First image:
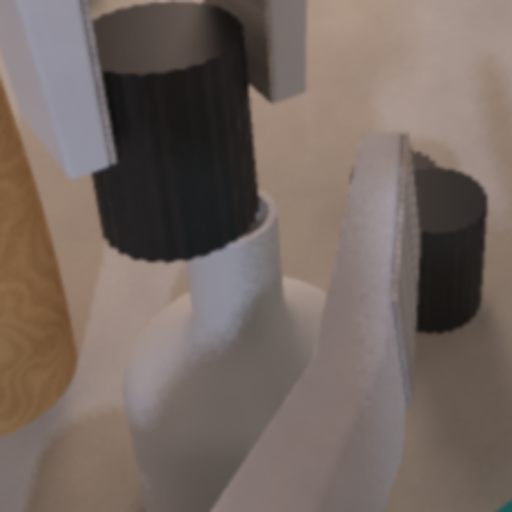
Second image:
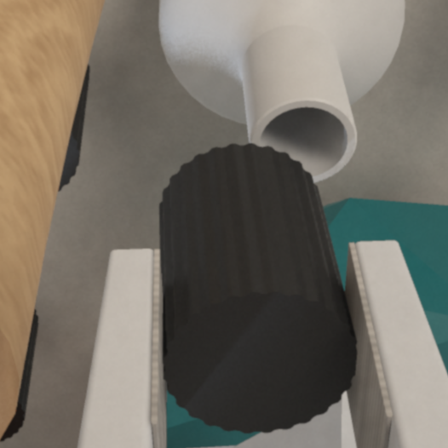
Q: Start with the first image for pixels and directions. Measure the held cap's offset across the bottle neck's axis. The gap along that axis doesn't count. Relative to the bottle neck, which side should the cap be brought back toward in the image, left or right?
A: Right
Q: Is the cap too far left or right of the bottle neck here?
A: left
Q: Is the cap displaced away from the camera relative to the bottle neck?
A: No
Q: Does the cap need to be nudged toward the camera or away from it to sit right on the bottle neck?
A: Away from it
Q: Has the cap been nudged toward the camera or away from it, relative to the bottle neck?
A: Toward it
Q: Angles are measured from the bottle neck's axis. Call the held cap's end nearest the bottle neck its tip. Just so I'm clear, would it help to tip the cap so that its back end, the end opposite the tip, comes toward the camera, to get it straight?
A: Yes
